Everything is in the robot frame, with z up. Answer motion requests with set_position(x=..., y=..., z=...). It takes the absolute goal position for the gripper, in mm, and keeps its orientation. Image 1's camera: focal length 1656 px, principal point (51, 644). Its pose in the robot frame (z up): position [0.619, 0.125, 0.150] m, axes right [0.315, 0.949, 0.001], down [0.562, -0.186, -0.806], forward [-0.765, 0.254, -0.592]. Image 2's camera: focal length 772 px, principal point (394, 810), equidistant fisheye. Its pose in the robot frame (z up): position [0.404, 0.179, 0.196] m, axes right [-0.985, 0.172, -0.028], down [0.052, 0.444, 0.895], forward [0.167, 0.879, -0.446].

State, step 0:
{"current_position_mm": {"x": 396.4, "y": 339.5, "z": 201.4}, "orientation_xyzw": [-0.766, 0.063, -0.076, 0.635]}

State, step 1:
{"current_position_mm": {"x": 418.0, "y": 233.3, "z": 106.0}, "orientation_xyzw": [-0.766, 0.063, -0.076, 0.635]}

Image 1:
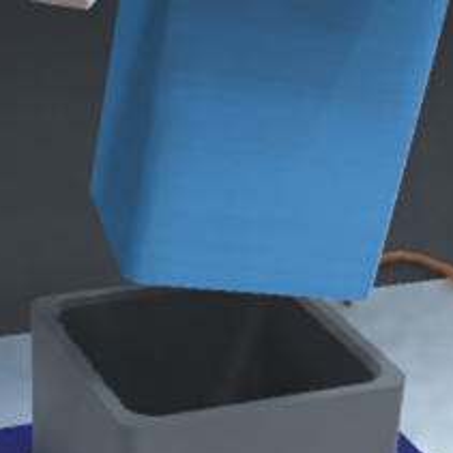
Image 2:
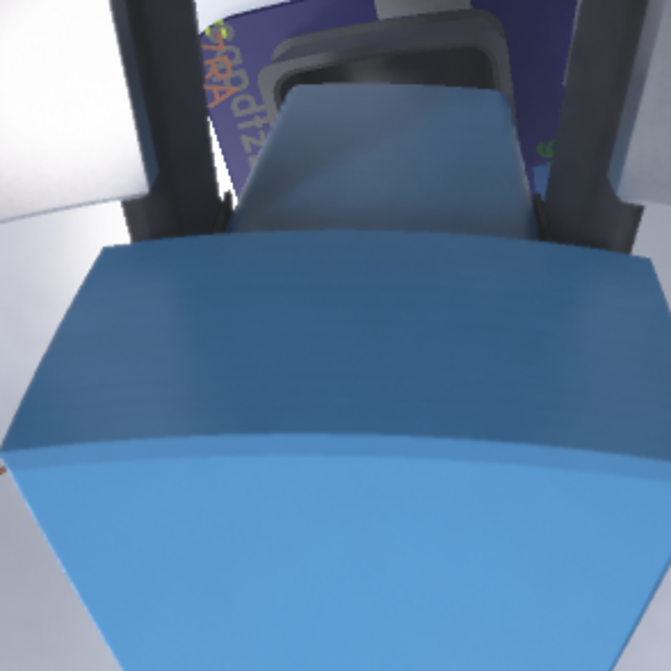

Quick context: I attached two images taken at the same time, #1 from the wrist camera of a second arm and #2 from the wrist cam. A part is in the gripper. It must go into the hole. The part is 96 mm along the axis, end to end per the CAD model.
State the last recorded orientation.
[-0.766, 0.063, -0.076, 0.635]

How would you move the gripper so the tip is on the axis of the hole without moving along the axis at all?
set_position(x=417.7, y=232.4, z=106.0)
